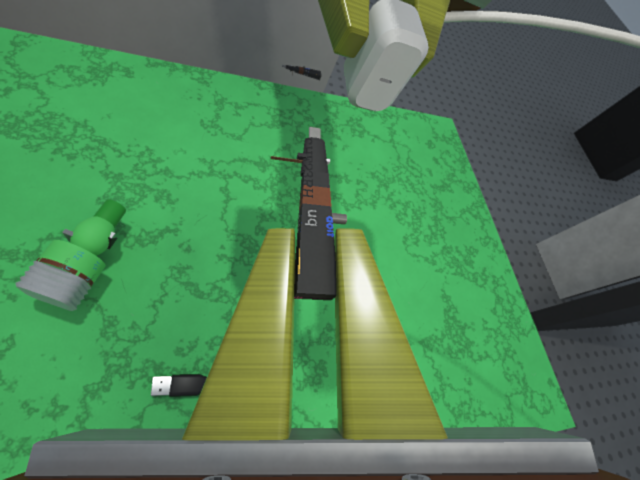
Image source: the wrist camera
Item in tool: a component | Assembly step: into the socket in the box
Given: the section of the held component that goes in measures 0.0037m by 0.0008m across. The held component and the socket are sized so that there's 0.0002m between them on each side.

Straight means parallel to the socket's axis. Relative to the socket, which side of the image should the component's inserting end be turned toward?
Left
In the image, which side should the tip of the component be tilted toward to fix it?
Left
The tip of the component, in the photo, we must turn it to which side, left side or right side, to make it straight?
left
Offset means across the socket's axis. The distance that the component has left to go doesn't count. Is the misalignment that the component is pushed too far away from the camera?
Yes
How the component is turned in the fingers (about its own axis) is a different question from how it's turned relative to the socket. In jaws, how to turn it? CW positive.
-12°
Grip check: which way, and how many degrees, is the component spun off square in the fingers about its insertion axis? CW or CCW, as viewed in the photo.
CW 12°
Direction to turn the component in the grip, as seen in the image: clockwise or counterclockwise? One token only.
counterclockwise
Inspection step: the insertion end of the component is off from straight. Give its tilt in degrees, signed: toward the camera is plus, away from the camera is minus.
2°
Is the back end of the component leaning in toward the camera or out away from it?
away
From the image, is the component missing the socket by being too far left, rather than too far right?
Yes
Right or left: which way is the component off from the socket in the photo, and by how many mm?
Left, 23 mm
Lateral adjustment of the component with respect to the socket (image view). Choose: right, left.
Right
